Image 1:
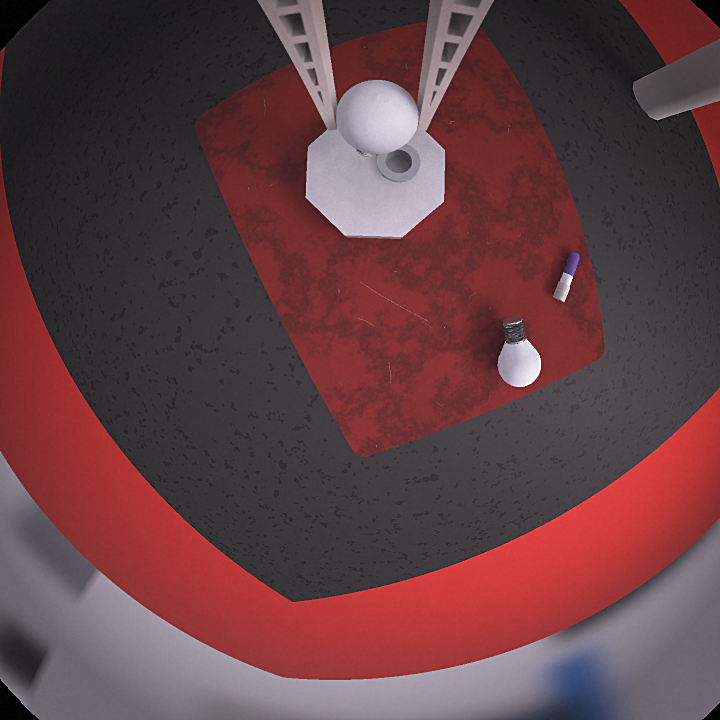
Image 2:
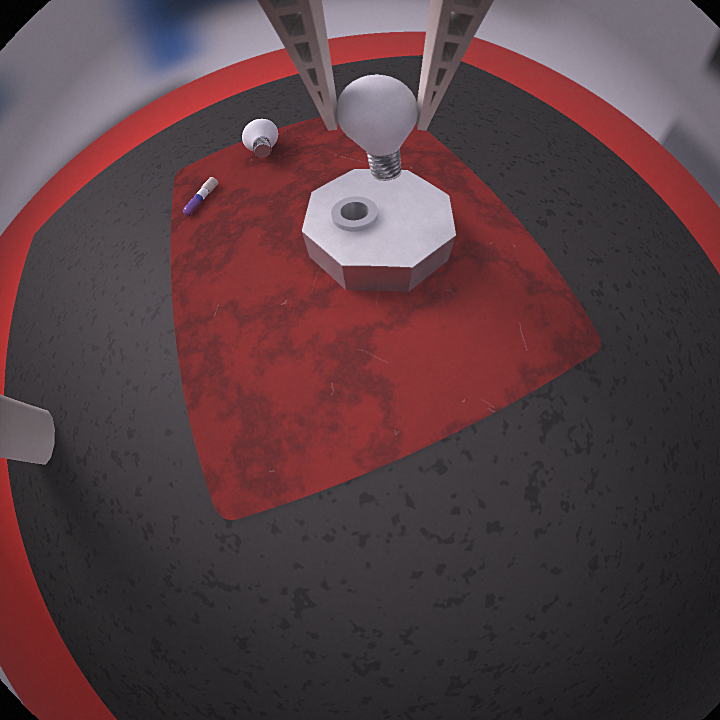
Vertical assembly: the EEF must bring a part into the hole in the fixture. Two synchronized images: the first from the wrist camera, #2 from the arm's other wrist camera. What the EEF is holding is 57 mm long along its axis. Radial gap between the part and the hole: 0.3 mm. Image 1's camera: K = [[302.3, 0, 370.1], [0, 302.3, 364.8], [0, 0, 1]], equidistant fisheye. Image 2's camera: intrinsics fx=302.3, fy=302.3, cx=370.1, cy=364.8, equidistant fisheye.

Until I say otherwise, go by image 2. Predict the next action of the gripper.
Tilt the part's back end 7° right, pivoting on its lower end. Shift the part 18.8 mm left and 1.4 mm to the far side. Then guide it straight in.
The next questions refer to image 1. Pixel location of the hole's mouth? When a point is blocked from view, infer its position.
[398, 161]
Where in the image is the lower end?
[368, 144]
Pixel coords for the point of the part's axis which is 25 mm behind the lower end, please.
[373, 128]
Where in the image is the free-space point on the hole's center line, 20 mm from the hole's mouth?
[400, 151]
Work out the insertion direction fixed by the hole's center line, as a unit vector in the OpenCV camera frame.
[0.02, -0.36, 0.93]
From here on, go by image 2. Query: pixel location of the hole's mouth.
[354, 210]
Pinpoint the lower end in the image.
[386, 172]
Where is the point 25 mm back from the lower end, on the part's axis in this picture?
[380, 134]
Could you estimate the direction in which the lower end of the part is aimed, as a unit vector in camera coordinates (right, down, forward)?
[0.14, 0.31, 0.94]
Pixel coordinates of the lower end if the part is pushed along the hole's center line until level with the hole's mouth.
[385, 211]
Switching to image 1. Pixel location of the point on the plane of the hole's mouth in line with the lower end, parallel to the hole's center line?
[370, 159]
